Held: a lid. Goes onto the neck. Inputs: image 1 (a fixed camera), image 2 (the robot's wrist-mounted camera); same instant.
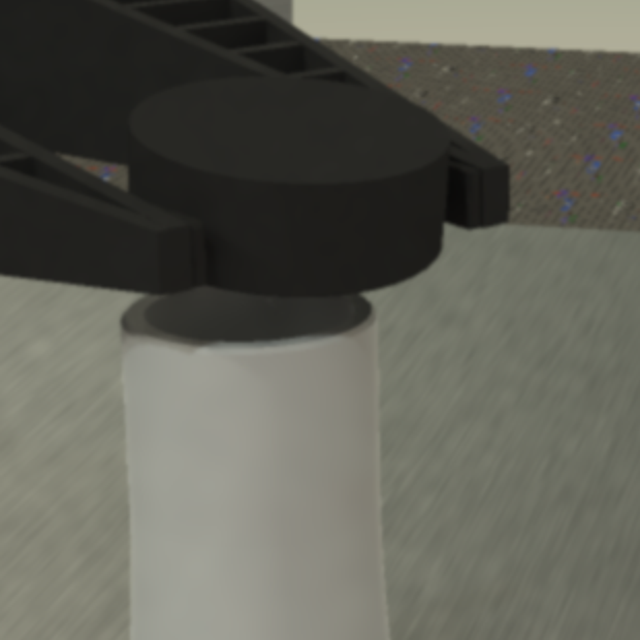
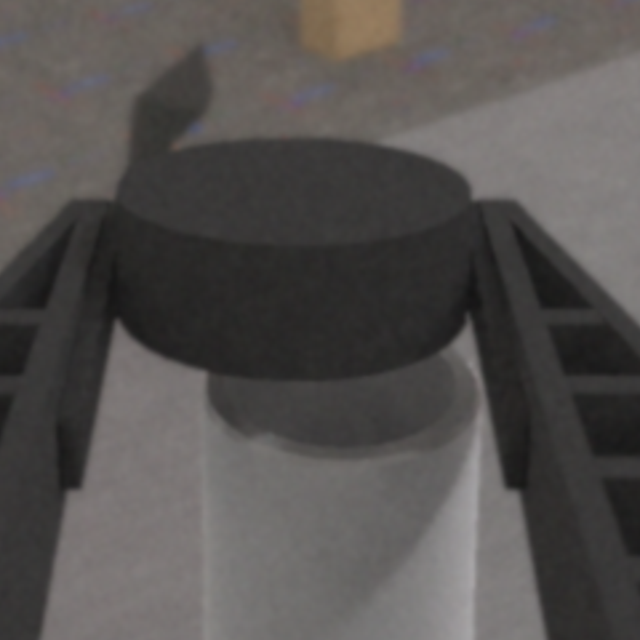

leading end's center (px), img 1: (286, 236)
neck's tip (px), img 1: (249, 310)
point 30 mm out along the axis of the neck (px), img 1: (239, 2)
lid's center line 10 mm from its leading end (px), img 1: (290, 139)
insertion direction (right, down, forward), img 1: [-0.01, 0.95, 0.31]
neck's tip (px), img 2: (341, 380)
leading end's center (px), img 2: (292, 309)
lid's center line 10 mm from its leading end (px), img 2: (293, 199)
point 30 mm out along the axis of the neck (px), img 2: (344, 61)
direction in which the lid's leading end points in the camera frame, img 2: [-0.01, 0.98, 0.19]
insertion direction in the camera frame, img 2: [0.00, 0.95, 0.32]
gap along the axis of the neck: 6.8 mm
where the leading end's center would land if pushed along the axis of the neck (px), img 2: (292, 378)
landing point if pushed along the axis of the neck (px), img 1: (288, 303)

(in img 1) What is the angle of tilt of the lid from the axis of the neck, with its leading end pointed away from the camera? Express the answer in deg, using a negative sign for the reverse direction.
+7

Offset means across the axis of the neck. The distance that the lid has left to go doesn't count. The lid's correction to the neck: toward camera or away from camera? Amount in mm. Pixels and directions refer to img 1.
Toward camera, 2.0 mm.

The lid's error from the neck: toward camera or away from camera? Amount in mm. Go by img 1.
Away from camera, 2.0 mm.

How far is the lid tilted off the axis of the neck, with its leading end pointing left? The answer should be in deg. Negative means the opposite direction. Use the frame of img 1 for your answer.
+4

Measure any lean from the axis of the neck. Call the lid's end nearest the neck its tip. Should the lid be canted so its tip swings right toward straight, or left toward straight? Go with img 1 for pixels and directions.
Right

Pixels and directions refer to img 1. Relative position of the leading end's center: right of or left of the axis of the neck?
right

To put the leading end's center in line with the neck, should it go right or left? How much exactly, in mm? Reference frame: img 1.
left, 3.8 mm

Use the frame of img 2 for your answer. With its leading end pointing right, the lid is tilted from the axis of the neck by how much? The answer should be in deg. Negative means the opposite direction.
0
